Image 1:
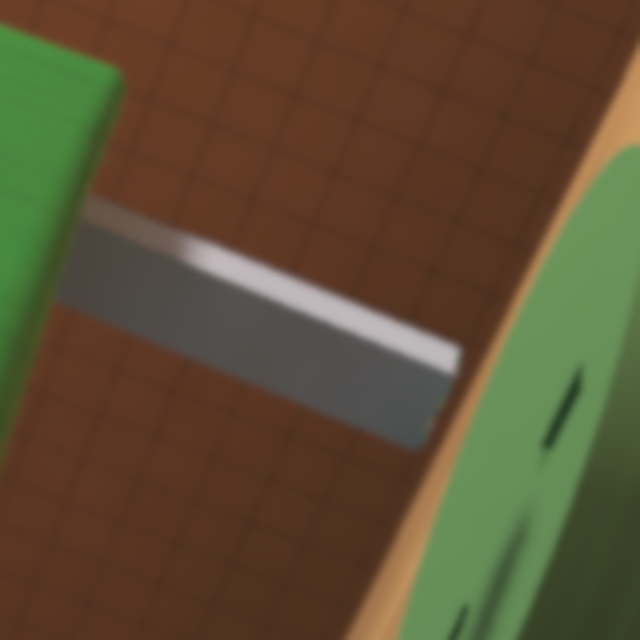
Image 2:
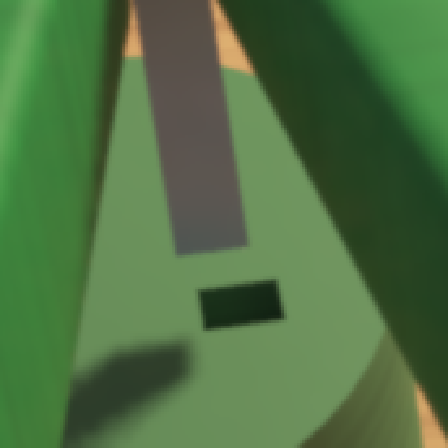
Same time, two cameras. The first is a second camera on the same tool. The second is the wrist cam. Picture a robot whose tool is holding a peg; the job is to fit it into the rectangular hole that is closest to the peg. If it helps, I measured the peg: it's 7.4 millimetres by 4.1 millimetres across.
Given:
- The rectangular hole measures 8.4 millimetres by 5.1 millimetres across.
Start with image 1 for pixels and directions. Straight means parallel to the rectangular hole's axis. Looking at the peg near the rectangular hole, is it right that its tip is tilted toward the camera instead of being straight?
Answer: Yes
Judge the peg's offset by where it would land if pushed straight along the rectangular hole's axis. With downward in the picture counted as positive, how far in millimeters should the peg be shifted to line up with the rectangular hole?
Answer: -2.0 mm
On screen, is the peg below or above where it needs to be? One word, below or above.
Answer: below
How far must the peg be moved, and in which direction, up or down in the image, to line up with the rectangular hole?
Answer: 2.0 mm up
